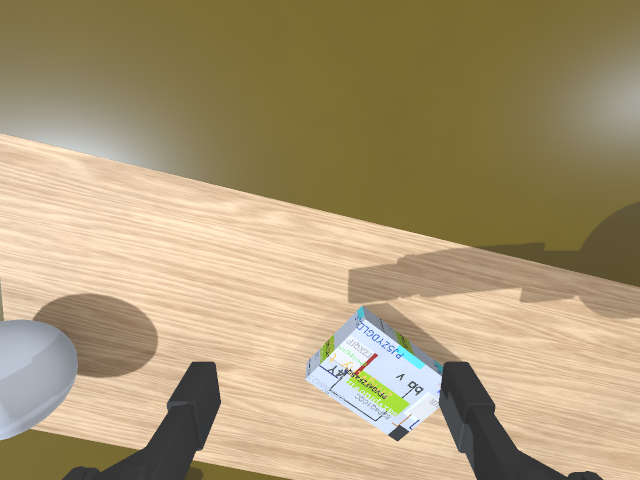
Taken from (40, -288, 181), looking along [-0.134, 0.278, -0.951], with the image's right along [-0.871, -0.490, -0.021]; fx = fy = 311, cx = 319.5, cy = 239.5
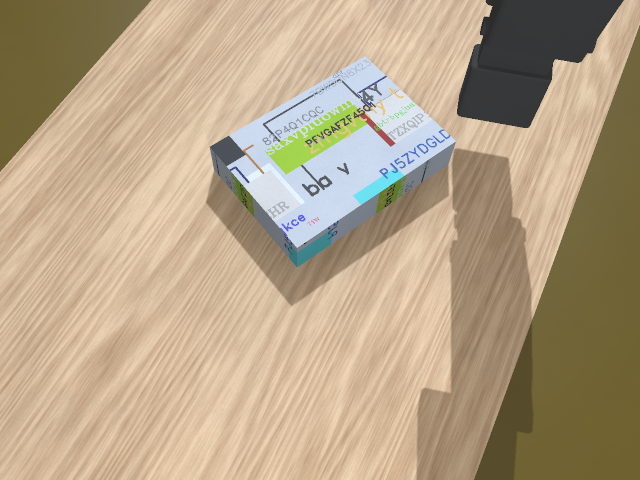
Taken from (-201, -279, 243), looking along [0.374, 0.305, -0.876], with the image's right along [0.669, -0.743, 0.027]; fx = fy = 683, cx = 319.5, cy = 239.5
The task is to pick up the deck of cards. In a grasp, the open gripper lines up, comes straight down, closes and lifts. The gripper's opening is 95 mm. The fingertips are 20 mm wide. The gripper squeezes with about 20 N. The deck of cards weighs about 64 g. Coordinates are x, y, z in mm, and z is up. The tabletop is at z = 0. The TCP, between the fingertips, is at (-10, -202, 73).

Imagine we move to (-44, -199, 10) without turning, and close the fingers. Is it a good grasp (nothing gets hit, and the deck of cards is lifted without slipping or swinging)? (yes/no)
no
